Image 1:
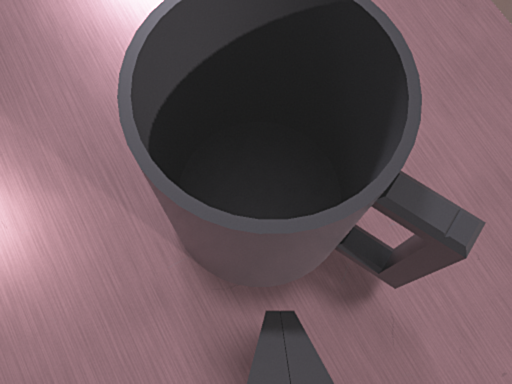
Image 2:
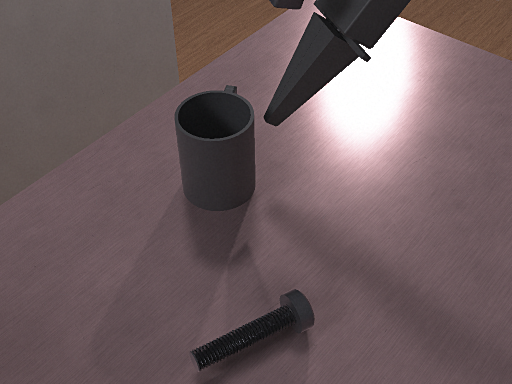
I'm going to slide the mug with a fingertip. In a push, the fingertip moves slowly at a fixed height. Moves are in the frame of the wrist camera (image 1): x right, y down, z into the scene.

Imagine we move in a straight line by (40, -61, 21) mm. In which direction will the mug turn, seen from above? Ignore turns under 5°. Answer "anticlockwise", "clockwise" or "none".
anticlockwise
